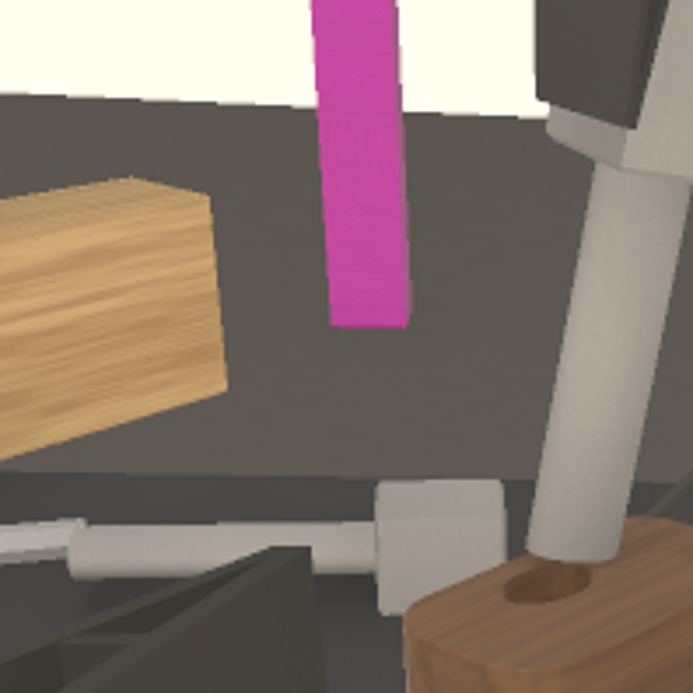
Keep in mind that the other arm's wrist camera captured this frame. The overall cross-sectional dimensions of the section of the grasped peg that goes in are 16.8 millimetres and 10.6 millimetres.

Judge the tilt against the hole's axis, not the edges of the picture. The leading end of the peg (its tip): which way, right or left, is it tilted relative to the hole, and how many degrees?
Left, 10°
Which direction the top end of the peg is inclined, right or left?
It is inclined to the right.
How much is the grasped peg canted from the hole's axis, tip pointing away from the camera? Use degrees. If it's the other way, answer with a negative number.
-3
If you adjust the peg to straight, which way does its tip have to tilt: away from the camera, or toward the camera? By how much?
Away from the camera, 3 degrees
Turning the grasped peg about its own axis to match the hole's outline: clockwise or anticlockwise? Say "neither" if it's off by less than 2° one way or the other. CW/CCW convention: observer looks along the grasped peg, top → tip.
Anticlockwise
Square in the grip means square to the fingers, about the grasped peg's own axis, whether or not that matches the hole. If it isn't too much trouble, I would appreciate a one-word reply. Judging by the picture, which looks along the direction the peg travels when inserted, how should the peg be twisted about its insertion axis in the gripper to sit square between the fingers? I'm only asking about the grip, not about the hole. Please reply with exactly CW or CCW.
CCW
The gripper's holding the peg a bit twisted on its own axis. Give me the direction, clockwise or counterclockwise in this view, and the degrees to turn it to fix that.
Counterclockwise, 23°
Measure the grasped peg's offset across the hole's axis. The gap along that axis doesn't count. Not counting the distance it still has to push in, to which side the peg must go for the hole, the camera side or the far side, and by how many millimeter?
To the camera side, 10 mm.
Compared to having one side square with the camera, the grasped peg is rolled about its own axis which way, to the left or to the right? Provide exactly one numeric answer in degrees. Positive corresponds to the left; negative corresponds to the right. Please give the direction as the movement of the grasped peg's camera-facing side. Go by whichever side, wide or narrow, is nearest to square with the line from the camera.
-33
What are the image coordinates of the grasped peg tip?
[572, 550]
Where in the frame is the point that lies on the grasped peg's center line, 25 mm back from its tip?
[599, 409]
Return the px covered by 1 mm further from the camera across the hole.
2.5
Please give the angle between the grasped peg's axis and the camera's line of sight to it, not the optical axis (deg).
70
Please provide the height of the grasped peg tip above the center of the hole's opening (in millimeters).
2
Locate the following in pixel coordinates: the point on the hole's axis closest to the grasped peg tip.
[548, 574]
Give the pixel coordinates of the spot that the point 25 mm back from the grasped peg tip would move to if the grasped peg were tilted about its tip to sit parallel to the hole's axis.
[571, 409]
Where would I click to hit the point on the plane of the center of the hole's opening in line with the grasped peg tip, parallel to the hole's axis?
[572, 559]
